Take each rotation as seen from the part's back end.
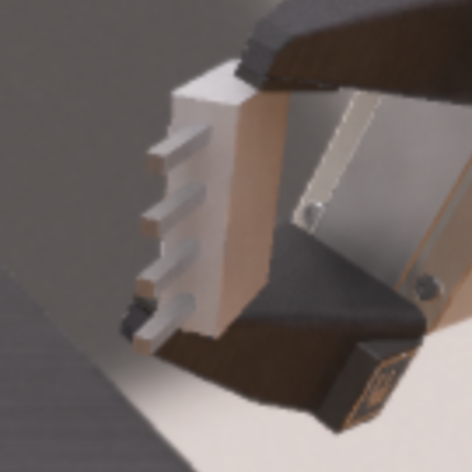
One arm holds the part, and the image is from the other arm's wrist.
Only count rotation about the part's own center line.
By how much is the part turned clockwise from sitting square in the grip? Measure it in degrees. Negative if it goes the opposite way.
17
